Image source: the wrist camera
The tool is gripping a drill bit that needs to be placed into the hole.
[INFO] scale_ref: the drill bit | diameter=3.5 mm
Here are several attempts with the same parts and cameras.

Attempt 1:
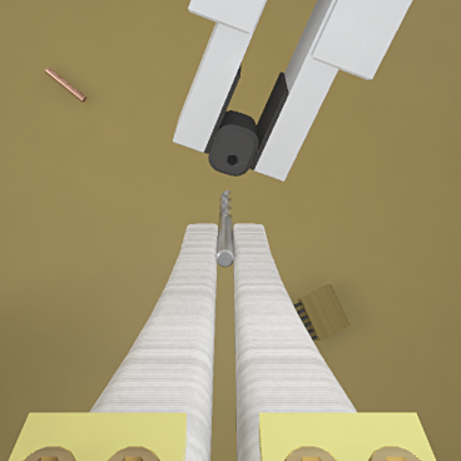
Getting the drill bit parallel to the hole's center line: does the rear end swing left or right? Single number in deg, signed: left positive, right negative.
0
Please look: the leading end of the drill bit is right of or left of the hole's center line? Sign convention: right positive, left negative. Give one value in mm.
-2
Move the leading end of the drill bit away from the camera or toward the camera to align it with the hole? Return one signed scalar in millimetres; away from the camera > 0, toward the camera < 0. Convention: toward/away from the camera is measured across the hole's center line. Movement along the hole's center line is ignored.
3
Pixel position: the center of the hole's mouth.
(232, 160)
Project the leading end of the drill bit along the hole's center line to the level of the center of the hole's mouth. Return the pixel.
(226, 152)
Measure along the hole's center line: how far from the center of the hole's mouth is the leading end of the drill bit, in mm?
31 mm

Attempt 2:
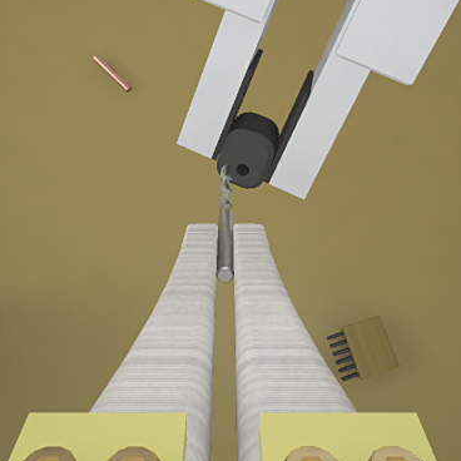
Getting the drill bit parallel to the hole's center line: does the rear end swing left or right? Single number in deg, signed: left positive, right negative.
9
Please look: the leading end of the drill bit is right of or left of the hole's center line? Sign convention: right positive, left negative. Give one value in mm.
-5
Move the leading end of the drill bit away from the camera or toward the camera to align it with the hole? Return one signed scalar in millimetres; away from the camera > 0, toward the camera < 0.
2
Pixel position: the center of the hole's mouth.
(242, 170)
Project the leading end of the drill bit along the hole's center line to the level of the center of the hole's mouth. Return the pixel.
(229, 160)
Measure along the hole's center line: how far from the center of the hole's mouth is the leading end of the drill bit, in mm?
5 mm

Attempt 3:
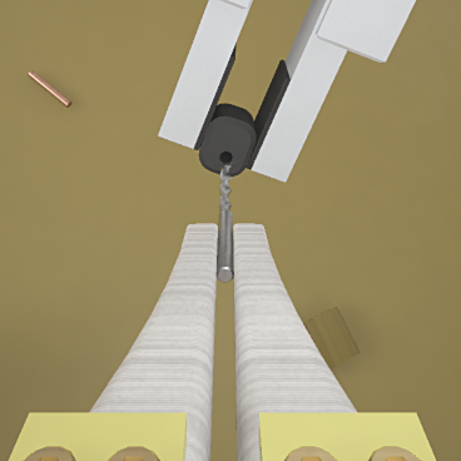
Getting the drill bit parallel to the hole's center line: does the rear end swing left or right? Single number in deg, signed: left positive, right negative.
0
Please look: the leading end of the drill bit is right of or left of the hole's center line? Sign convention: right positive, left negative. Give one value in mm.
0
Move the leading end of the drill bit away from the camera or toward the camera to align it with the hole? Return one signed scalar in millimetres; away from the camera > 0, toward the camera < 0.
0
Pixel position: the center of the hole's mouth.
(226, 158)
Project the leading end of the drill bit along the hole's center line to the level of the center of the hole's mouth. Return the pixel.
(226, 158)
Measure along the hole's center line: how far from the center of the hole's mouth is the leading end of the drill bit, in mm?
8 mm

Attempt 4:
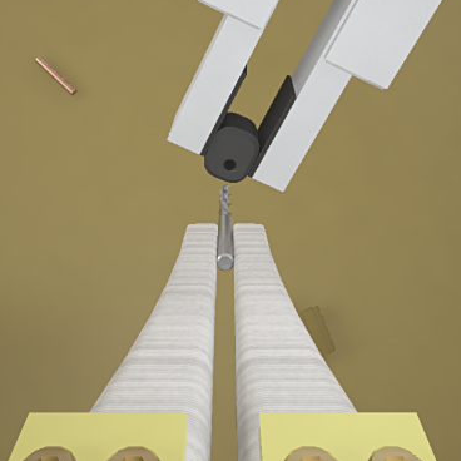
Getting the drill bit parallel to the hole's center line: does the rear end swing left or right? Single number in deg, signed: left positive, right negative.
0
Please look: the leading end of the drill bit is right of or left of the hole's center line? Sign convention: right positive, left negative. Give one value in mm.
-1
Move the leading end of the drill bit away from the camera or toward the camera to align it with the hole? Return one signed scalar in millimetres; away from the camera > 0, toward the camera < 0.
0
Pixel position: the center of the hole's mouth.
(229, 165)
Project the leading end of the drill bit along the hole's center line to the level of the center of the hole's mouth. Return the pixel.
(225, 164)
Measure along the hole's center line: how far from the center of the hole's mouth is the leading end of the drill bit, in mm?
18 mm
